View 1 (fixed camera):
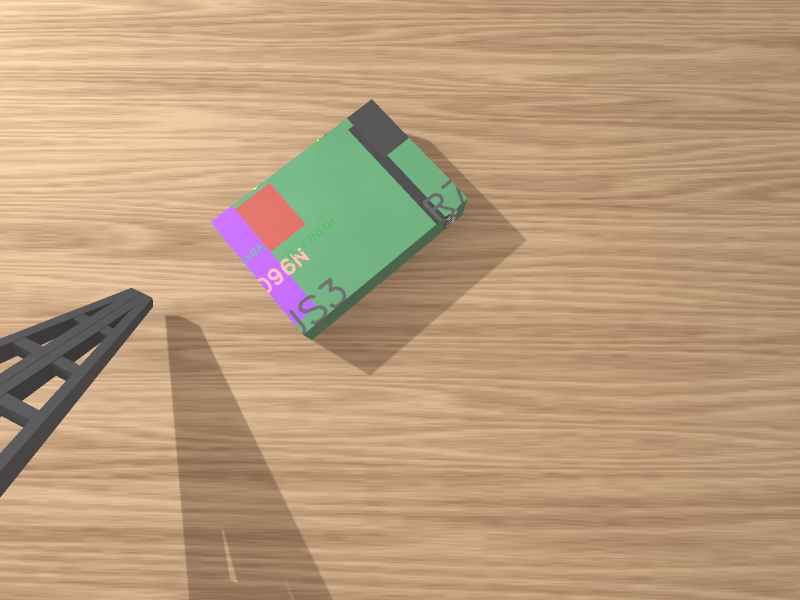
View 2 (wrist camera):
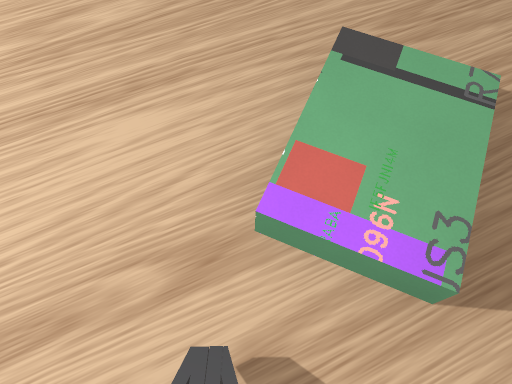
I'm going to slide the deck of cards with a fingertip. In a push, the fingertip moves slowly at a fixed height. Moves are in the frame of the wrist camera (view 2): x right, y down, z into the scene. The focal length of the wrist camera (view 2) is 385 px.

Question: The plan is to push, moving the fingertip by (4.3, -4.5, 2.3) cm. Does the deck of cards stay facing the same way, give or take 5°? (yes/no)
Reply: yes

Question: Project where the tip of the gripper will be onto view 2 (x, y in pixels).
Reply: (351, 184)
